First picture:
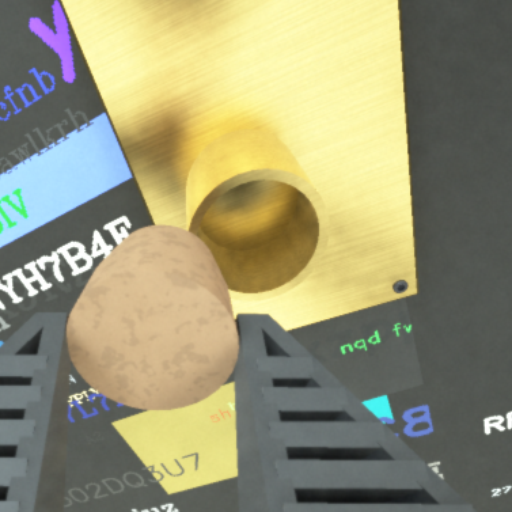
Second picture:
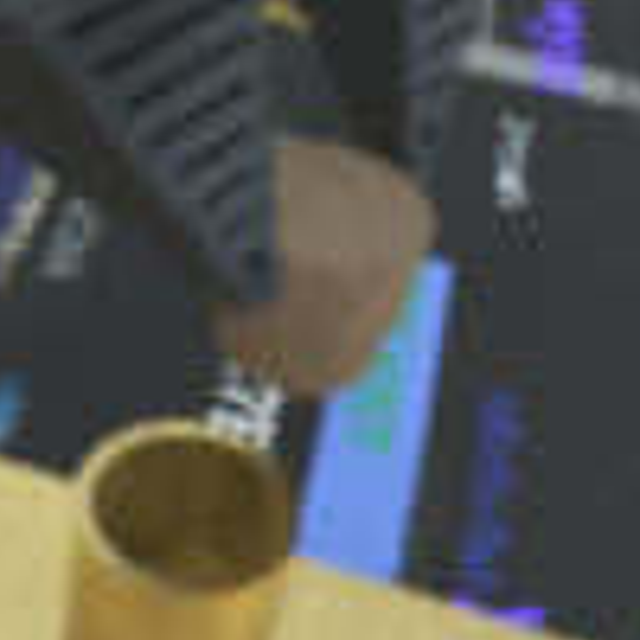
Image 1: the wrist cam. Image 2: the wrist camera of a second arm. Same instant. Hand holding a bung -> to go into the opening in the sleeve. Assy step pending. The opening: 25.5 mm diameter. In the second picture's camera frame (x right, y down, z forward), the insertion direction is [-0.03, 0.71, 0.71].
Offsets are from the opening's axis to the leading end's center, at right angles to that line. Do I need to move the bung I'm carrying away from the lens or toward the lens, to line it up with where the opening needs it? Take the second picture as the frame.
I need to move it toward the lens.
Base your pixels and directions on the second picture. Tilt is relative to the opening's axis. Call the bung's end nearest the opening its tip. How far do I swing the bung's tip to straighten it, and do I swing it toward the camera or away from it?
2°, away from the camera
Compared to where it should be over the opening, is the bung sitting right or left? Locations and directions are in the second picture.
right
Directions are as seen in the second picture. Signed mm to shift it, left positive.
9.7 mm
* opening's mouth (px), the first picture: (257, 241)
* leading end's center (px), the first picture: (162, 277)
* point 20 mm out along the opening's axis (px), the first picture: (271, 288)
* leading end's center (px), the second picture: (295, 343)
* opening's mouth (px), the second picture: (188, 505)
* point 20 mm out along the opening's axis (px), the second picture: (206, 395)
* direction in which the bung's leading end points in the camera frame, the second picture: [-0.07, 0.73, 0.68]
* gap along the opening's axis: 15.5 mm
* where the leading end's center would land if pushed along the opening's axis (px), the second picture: (278, 427)
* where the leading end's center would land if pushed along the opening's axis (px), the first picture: (165, 242)
